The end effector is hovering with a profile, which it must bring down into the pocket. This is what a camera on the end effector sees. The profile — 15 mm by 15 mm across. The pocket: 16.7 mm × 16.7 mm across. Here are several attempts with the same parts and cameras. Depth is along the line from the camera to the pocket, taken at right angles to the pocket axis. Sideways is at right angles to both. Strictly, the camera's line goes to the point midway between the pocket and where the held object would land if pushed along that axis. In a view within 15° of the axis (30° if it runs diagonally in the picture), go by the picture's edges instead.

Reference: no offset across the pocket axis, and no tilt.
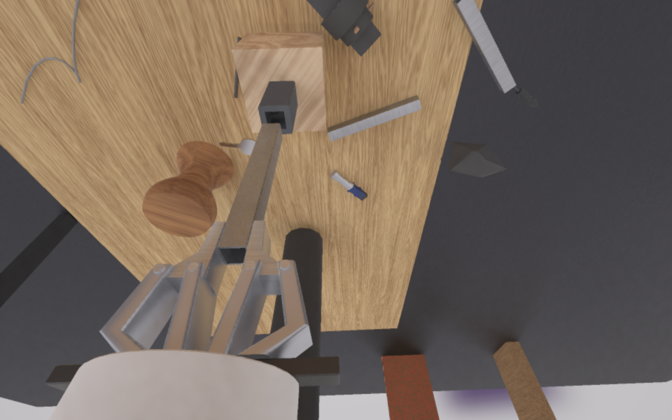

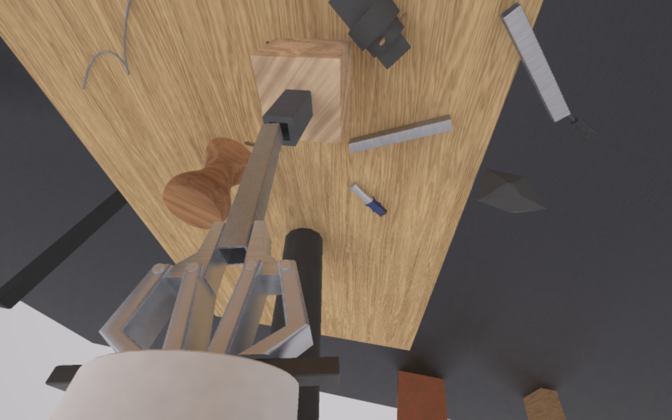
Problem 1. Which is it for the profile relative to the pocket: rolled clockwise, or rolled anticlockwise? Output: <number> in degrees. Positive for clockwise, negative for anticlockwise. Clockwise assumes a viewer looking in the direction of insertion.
-3.1
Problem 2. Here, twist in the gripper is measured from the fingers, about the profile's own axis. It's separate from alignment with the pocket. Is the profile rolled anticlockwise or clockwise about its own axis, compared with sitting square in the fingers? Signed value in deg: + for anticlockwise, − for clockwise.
3.1
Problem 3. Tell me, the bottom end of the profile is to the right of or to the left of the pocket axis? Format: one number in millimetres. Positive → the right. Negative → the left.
-4.5
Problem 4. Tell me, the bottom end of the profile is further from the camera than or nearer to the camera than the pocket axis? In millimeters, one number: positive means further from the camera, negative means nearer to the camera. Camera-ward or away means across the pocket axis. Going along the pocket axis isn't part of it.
-1.5

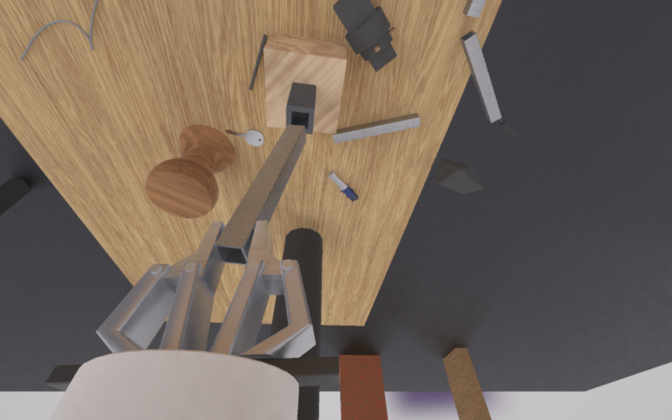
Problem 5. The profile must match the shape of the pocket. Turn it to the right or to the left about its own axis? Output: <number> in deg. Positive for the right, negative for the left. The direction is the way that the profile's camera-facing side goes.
8.8
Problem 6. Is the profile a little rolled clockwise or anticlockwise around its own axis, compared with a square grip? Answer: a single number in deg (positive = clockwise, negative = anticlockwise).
0.1
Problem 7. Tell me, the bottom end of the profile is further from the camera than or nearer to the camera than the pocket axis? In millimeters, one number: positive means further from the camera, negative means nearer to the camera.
-9.7

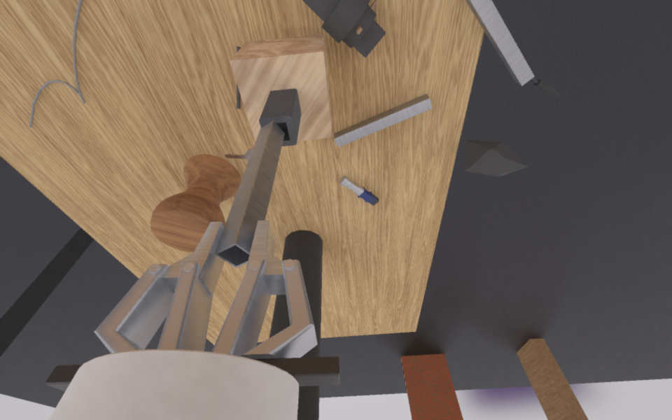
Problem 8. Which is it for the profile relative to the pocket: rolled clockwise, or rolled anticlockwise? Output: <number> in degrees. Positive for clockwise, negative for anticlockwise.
-27.3
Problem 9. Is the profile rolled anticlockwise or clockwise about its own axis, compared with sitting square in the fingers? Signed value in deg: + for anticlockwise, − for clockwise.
31.0
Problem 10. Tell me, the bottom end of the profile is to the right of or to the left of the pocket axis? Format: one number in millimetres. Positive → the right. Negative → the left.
-4.8
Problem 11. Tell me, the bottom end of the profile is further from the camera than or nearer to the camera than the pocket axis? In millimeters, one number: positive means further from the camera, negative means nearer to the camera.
-0.1

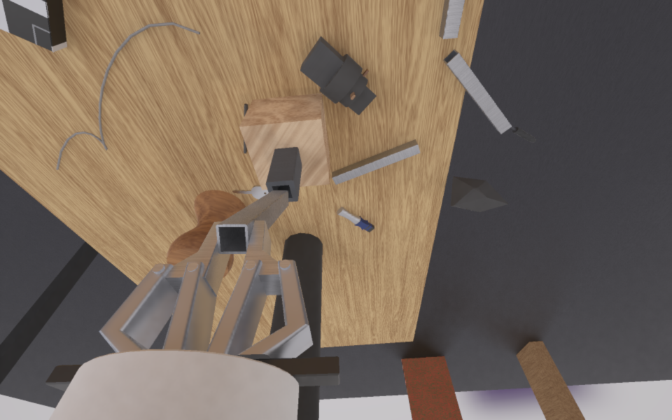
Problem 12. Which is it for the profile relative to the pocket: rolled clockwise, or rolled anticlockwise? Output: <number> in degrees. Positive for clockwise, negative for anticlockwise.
5.7
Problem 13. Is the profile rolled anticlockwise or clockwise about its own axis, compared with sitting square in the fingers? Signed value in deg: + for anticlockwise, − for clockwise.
-1.5
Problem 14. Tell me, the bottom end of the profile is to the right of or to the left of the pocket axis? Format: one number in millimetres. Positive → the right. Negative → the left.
-0.8
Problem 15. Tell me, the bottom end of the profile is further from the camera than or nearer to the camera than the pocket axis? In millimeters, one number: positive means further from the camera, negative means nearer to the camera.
-1.9

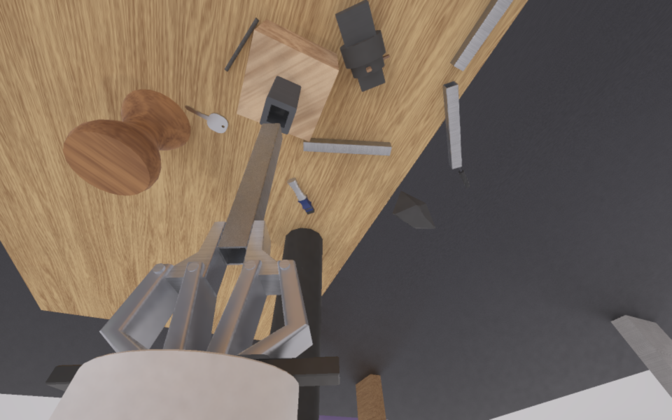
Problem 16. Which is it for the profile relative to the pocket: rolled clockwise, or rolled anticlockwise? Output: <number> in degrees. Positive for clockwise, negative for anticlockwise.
-25.2
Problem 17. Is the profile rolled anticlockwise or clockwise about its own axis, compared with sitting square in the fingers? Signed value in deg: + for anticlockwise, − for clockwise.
0.0
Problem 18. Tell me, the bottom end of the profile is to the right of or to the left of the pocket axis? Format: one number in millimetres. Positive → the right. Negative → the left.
-0.3
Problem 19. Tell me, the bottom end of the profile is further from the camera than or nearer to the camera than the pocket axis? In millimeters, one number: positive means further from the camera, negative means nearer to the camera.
4.0

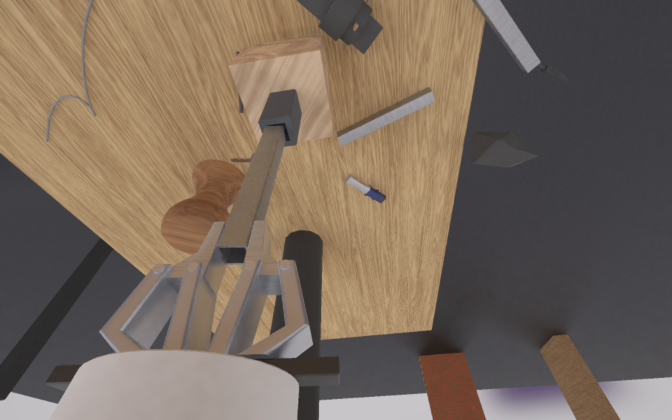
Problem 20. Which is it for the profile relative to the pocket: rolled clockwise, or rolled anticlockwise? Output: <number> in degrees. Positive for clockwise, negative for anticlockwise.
7.0
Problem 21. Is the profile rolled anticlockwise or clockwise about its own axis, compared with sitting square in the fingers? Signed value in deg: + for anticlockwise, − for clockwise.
0.0
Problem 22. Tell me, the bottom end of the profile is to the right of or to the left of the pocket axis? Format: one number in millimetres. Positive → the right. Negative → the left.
-1.8
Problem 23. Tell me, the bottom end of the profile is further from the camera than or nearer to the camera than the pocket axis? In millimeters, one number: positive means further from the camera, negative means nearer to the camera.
0.0

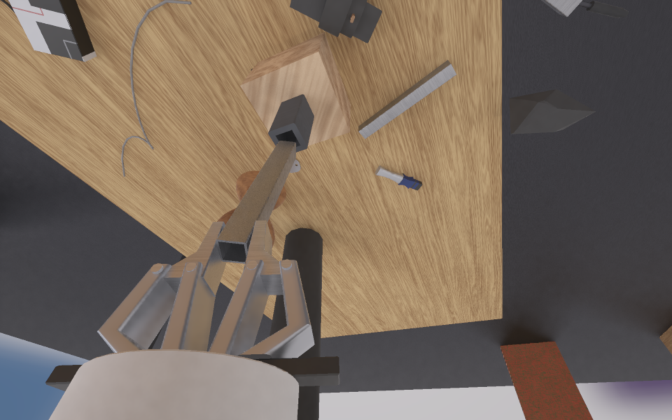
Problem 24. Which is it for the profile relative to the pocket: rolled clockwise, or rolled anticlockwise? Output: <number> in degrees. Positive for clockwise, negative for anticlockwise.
25.5
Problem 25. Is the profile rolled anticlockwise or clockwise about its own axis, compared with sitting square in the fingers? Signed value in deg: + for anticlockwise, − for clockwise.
-5.8
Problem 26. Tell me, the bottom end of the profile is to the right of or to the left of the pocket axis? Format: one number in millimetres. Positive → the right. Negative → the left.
1.9
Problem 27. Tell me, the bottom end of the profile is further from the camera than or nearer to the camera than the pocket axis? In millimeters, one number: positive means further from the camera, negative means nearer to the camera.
1.8
